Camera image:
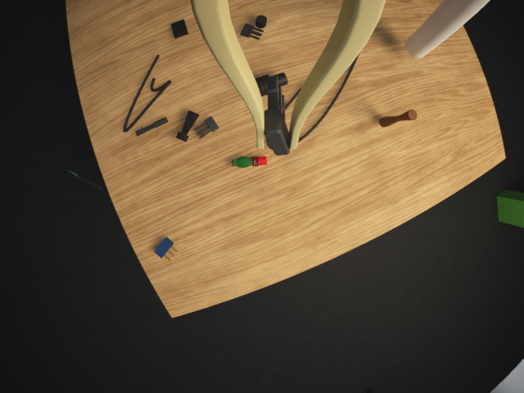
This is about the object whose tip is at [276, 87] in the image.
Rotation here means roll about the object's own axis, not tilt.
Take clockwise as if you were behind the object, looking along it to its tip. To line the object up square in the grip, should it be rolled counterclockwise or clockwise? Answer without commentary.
clockwise
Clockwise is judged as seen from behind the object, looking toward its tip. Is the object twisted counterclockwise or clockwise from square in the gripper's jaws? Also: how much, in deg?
15.7° counterclockwise
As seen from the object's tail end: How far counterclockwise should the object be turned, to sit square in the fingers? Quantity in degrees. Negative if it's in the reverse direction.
-15.7
